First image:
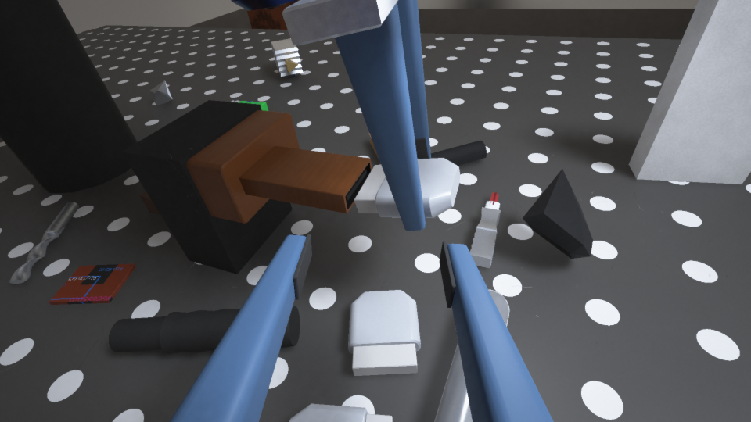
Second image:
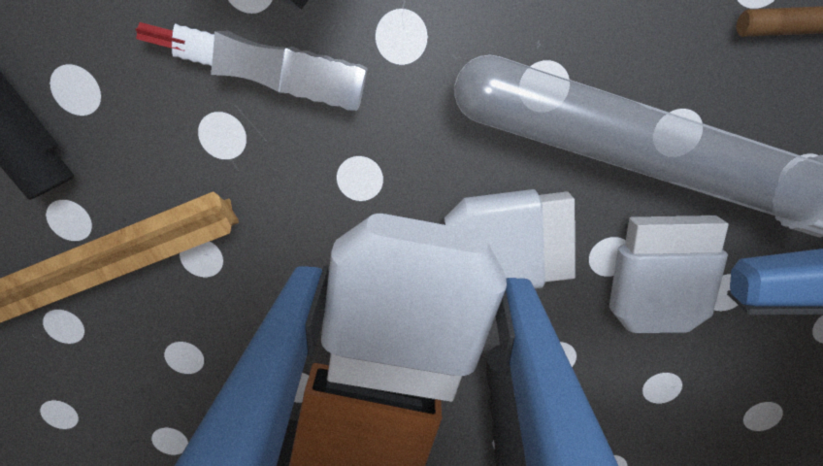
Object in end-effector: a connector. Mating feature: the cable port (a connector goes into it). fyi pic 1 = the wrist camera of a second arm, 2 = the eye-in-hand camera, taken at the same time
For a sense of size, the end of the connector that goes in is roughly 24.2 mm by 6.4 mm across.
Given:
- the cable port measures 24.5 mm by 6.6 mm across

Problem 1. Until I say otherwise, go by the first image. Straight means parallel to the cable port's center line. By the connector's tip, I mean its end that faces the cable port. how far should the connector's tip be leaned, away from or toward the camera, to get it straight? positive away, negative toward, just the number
-4°
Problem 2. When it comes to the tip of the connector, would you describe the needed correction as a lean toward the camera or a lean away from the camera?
Toward
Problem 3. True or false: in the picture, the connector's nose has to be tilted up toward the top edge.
True
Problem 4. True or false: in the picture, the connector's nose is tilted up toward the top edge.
False
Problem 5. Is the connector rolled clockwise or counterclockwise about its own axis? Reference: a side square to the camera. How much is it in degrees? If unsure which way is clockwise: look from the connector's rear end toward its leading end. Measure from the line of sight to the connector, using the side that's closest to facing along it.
counterclockwise, 35 deg
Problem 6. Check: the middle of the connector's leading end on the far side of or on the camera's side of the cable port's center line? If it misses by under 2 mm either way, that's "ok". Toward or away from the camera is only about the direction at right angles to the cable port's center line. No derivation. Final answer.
camera's side
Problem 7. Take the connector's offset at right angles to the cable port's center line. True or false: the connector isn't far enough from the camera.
True
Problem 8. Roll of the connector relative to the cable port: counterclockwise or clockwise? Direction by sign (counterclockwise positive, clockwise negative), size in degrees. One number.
0
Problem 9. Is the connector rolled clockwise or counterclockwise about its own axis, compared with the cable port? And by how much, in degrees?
0 deg
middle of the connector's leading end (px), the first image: (366, 187)
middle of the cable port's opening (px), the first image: (359, 184)
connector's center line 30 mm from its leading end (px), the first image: (443, 186)
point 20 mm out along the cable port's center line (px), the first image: (407, 192)
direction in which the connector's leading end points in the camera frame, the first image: [-0.92, -0.01, 0.40]
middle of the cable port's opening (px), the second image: (375, 390)
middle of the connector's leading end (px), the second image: (391, 379)
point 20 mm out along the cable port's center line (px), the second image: (398, 306)
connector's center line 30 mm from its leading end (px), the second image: (422, 255)
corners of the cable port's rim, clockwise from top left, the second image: (317, 367), (434, 391), (435, 415), (311, 390)
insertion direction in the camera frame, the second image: [-0.24, 0.89, 0.39]
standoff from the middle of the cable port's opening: 4.4 mm
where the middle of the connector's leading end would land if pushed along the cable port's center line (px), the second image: (386, 396)
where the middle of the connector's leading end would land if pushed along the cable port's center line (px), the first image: (356, 186)
